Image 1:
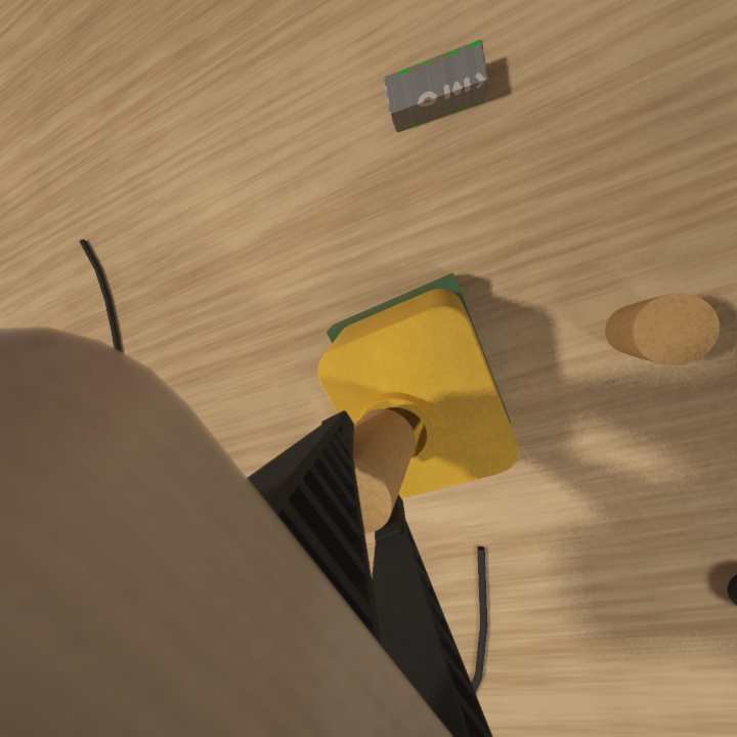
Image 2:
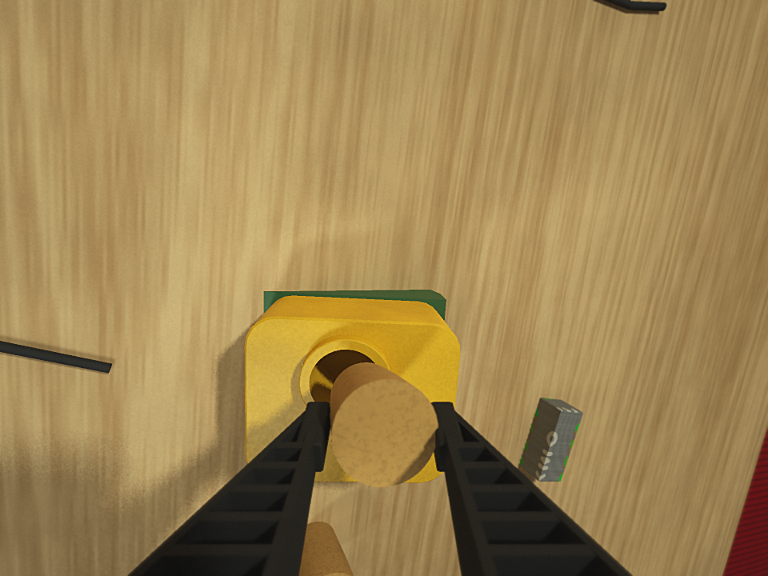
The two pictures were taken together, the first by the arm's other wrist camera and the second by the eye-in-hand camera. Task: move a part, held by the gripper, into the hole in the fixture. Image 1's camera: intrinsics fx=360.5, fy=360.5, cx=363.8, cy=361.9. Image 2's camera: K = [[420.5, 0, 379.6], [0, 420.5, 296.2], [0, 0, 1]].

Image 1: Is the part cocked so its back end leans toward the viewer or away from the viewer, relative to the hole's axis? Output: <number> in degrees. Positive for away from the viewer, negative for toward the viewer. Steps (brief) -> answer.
Leading end at (385, 436)
20 mm back along its center line: (366, 466)
If it were straight, that would be at (379, 470)
The difference has a component of 0.5 px toward the viewer
At about 2.54 px/mm, that's 0.5 / 2.54 = 0.2 mm
Its back end leans asin(0.2 / 20) = 1° that way, so its leading end points away from the viewer
=> -1

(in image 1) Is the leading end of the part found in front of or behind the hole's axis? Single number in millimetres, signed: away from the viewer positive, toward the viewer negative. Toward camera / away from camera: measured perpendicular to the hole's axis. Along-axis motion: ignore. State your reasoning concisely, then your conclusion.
Image 1: leading end at (385, 436), hole at (395, 434)
Image 2: leading end at (365, 396), hole at (345, 384)
Let g be the gap along the axis, d the offset away from image 1's camera, and s the offset to the right in image 1
s ≈ -3.6 mm
In image 1 it looks 1.0 mm out along the axis: 0.54 g + 0.84 d + 0.02 s = 1.0
In image 2 it looks 3.7 mm out along the axis: 0.4 g - 0.46 d + 0.8 s = 3.7
Solving: g = 10.3 mm, d = -5.3 mm
=> -5.3

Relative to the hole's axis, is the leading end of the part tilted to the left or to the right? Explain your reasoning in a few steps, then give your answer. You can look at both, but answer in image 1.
Leading end at (385, 436)
20 mm back along its center line: (366, 466)
If it were straight, that would be at (379, 470)
The difference has a component of 13.9 px to the left
At about 3.13 px/mm, that's 13.9 / 3.13 = 4.4 mm
Its back end leans asin(4.4 / 20) = 13° that way, so its leading end points to the right
=> Right
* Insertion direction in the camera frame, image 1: [0.15, -0.36, 0.92]
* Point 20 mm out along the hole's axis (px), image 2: (343, 411)
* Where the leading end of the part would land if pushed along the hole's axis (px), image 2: (364, 384)
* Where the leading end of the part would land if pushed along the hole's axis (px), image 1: (388, 421)
